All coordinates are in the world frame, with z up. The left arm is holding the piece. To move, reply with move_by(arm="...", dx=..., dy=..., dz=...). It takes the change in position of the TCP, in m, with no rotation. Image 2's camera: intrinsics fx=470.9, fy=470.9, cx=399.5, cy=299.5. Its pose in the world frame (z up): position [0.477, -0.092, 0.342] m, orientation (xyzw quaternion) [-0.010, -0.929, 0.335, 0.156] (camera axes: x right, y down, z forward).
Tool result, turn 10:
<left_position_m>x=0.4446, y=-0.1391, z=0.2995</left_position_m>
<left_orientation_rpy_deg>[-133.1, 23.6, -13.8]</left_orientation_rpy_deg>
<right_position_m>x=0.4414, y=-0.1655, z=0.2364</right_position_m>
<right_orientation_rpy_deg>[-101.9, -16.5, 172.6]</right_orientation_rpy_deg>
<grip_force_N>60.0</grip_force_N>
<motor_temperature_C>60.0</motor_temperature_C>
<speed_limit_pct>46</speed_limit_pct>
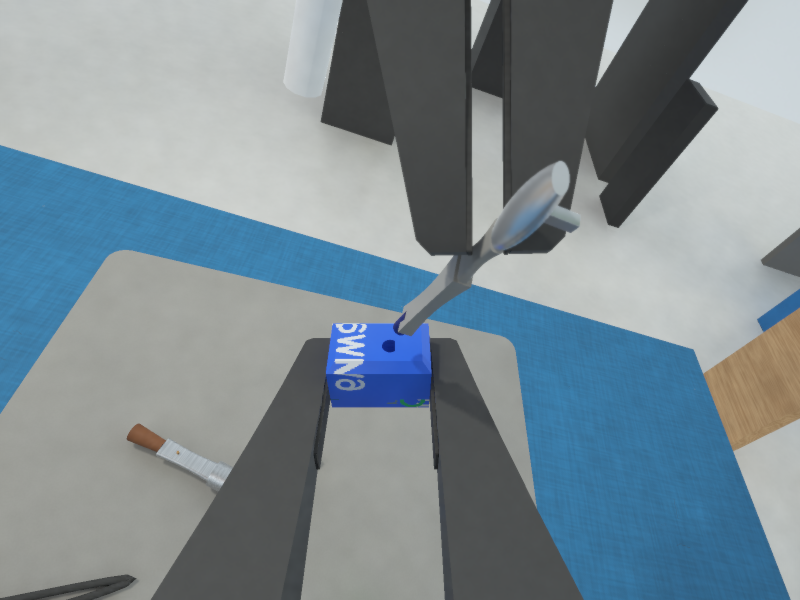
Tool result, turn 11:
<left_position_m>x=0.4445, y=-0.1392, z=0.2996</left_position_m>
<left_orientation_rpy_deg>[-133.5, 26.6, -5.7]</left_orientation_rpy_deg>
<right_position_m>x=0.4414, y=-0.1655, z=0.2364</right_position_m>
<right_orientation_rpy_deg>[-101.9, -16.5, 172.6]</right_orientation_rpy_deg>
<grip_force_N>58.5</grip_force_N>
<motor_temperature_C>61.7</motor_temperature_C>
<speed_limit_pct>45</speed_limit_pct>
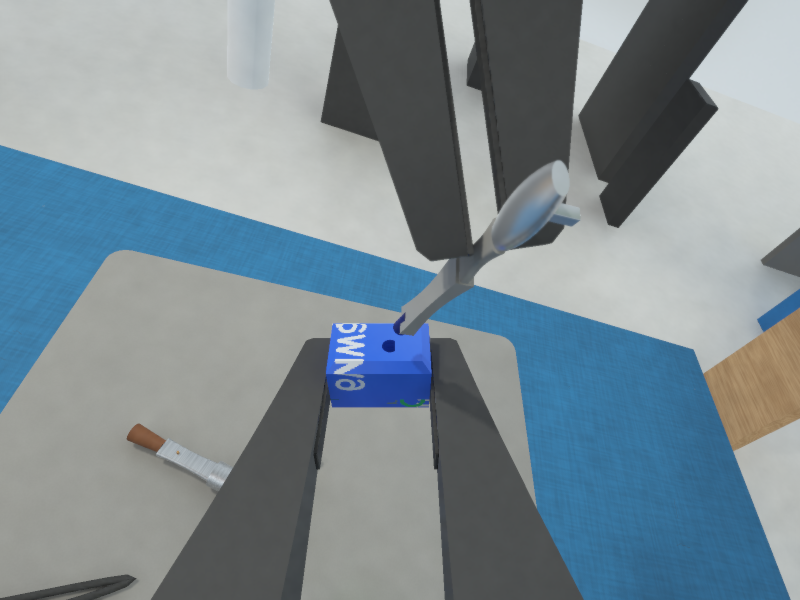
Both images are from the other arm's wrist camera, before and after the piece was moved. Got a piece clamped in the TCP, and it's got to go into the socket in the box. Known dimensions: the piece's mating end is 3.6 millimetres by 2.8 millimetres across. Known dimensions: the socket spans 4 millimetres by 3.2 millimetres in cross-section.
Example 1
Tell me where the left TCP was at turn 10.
x=0.4446, y=-0.1391, z=0.2995
